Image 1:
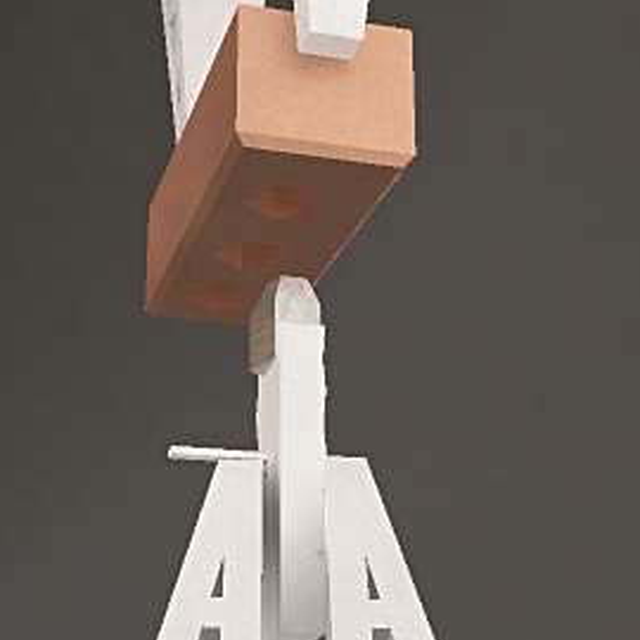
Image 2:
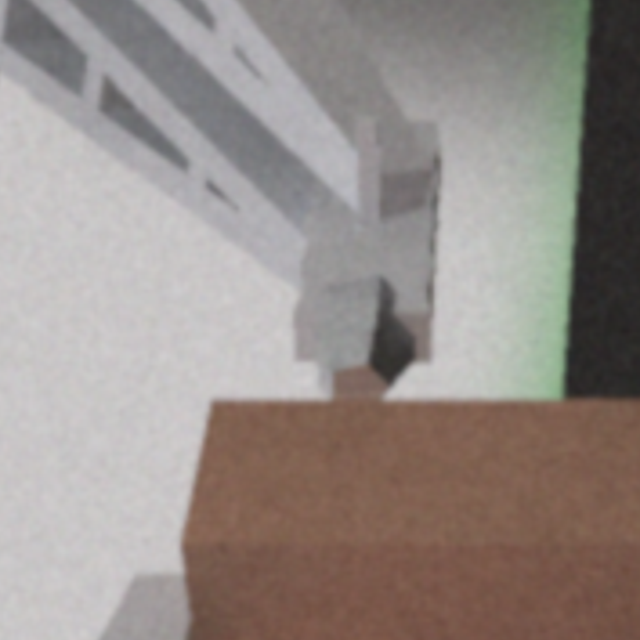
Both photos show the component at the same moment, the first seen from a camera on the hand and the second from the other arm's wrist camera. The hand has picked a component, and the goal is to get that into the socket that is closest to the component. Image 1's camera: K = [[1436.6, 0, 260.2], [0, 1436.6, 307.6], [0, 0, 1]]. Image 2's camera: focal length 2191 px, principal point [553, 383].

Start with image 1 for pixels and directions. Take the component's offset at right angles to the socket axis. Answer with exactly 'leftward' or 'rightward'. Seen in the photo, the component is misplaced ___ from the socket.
rightward
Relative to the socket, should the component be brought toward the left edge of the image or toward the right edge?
It should be brought toward the left edge.
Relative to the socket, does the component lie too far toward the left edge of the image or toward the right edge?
It lies too far toward the right edge.
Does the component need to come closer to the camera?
No.
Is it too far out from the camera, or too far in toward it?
Too far in toward the camera, 4 mm.
